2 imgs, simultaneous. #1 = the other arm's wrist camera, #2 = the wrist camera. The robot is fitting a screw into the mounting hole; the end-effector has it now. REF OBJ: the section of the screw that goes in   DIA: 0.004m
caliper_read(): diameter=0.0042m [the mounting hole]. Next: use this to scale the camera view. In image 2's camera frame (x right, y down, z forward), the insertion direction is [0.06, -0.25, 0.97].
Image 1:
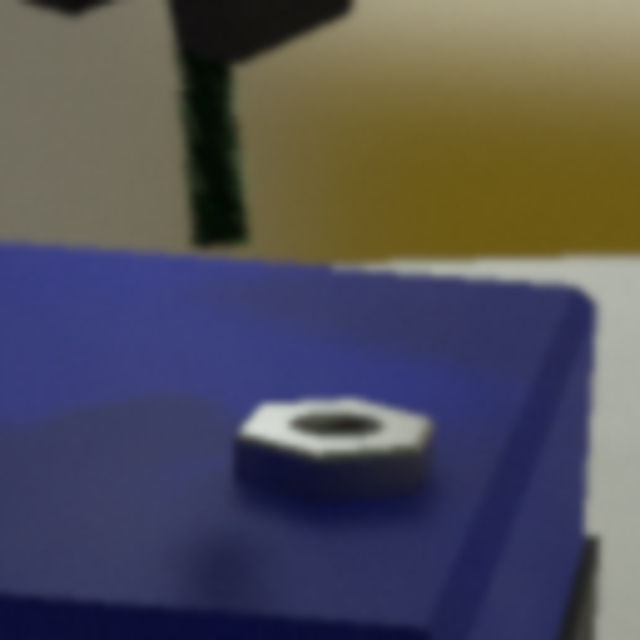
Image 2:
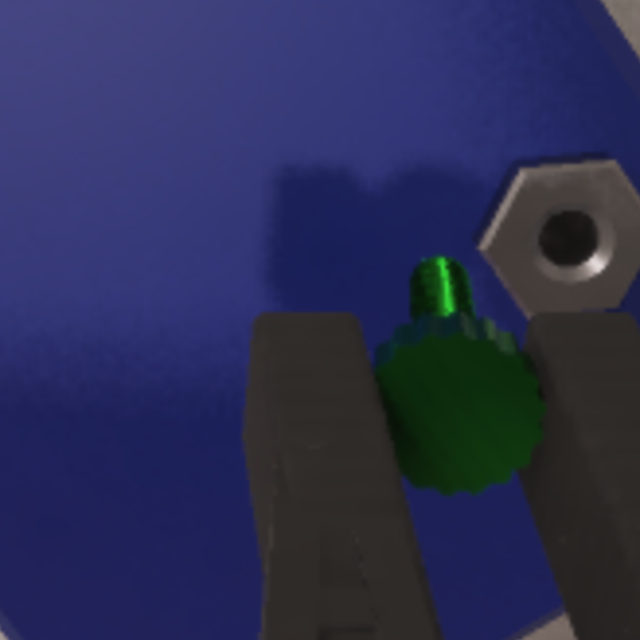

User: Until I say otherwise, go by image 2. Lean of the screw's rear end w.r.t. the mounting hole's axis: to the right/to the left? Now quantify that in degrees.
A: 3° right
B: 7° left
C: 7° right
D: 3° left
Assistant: B
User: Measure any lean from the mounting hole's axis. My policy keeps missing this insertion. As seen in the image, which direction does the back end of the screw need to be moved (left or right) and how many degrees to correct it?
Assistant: Right, 7 degrees
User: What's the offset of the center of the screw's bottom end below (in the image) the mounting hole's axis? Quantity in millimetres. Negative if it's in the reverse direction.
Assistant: 0.2
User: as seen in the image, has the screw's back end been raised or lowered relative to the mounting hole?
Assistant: it's been lowered.
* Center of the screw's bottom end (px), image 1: (220, 244)
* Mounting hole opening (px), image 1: (336, 424)
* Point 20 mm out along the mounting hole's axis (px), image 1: (347, 93)
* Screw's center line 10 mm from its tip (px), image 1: (205, 82)
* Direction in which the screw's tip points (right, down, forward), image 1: [0.06, 0.98, 0.19]
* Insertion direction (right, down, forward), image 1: [-0.06, 0.97, 0.23]
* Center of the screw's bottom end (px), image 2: (439, 283)
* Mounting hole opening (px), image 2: (572, 242)
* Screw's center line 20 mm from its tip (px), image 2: (452, 411)
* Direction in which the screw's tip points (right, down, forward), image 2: [0.18, -0.29, 0.94]
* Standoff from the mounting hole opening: 9.3 mm
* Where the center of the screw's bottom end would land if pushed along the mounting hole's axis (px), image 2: (418, 243)
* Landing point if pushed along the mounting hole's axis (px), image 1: (217, 389)
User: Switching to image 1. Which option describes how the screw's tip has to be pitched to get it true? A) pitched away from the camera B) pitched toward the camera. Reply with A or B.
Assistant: A
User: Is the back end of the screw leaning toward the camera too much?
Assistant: No
